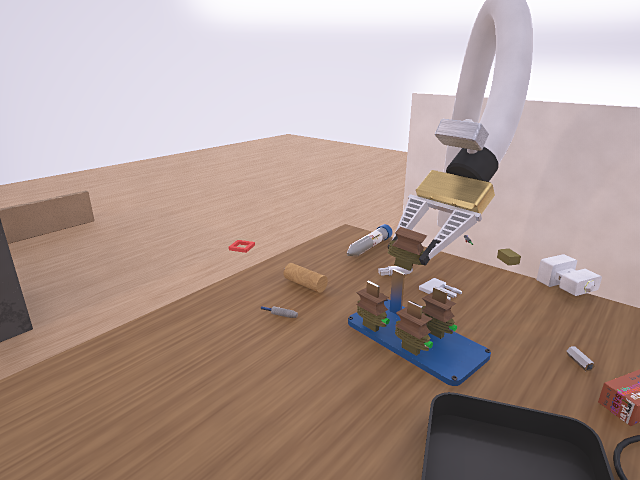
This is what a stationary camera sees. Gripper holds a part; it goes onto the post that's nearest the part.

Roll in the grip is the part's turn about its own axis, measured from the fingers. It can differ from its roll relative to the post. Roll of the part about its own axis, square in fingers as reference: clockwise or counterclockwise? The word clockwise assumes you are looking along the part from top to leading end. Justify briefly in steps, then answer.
Across its leading end, its midline runs from [394, 263] to [411, 269]
Square in the fingers, that would run from [396, 262] to [409, 271]
So it's rolled about 20° counterclockwise
=> Counterclockwise

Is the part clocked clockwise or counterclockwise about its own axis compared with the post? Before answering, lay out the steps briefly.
Across its leading end, its midline runs from [394, 263] to [411, 269]
Matched to the post, that would run from [396, 262] to [409, 271]
So it's rolled about 20° counterclockwise
=> Counterclockwise

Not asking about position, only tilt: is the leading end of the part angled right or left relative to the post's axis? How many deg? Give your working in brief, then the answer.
Leading end at [403, 266]
30 mm back along its center line: [408, 246]
If it were straight, that would be at [404, 245]
The difference has a component of 3.3 px right
At about 0.82 px/mm, that's 3.3 / 0.82 = 4.0 mm
Its top leans asin(4.0 / 30) = 8° that way, so its leading end points left
=> 8 deg left
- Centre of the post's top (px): [398, 271]
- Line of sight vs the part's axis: 59 deg
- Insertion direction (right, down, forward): [-0.01, 0.92, 0.39]
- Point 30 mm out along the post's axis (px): [400, 249]
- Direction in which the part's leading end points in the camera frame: [-0.12, 0.86, 0.49]
